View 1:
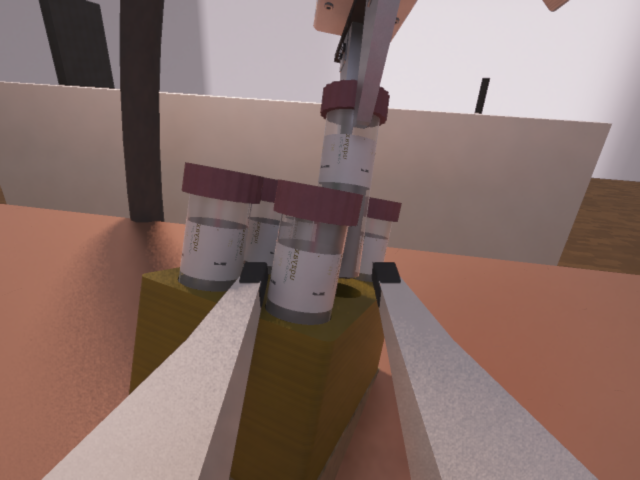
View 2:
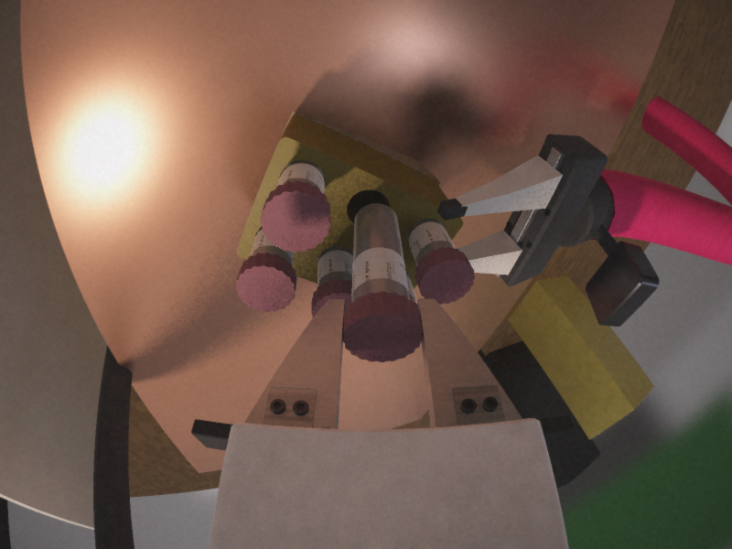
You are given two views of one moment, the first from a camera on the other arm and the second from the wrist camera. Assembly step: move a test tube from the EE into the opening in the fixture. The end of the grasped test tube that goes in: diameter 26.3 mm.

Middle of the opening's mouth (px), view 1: (336, 288)
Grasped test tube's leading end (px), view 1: (332, 273)
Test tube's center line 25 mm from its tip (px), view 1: (339, 224)
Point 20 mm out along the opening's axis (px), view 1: (343, 251)
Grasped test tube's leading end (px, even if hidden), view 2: (376, 221)
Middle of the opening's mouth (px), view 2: (368, 209)
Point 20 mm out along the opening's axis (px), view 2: (372, 225)
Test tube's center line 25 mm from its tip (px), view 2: (377, 245)
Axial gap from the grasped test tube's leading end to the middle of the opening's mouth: 9 mm
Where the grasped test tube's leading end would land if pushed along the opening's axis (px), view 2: (374, 214)
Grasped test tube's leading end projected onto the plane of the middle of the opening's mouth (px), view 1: (329, 289)
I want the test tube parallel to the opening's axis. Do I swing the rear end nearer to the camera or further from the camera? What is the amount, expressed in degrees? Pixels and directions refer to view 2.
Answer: Nearer, 1°
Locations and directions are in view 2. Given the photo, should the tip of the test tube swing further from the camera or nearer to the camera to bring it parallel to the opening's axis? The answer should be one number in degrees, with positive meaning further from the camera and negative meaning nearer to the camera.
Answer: 1
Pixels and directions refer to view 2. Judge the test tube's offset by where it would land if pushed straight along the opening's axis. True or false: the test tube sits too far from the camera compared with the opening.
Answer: True
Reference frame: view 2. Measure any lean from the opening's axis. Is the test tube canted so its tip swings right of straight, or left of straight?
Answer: Right
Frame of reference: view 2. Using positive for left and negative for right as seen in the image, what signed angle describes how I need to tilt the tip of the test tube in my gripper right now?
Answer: 6°
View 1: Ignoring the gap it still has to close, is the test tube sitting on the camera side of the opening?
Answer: Yes
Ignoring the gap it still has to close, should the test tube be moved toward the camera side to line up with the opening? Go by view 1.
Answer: No
